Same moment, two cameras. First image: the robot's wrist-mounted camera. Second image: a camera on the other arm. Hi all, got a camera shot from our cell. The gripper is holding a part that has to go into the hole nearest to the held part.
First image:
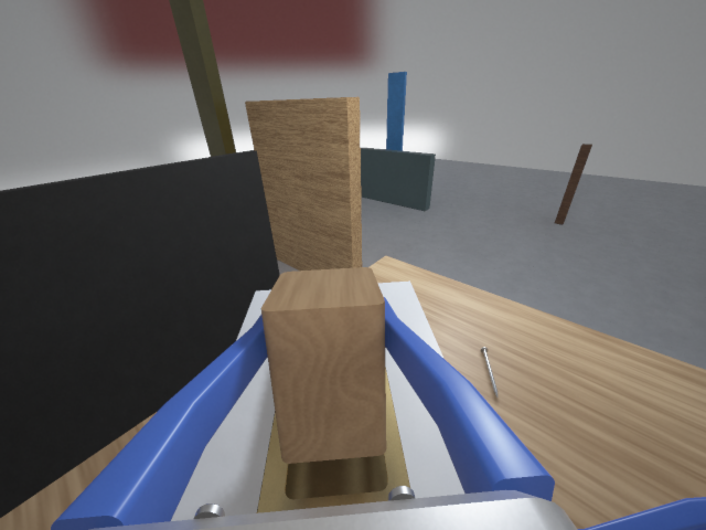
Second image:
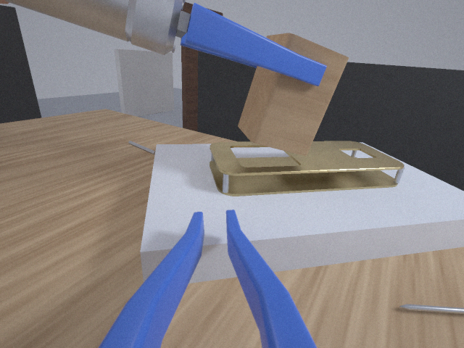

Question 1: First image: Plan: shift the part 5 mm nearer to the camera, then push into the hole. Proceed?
Not yet. Tilt the part's top 14° nearer to the camera, pivoting on its tip. Then make that move, and guide it straight in.
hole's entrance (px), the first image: (336, 439)
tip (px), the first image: (334, 415)
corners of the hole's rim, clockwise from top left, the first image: (295, 400), (375, 393), (389, 490), (283, 500)
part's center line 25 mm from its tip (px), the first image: (332, 380)
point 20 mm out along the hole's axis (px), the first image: (334, 419)
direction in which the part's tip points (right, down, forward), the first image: [0.04, 0.96, 0.26]
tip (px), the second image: (270, 140)
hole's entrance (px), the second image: (263, 154)
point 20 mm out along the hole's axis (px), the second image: (265, 134)
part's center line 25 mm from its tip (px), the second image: (279, 114)
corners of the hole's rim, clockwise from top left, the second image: (228, 145), (279, 145), (302, 165), (242, 167)
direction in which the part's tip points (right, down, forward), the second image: [-0.30, 0.89, 0.34]
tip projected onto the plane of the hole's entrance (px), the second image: (268, 154)
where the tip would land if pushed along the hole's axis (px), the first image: (335, 430)
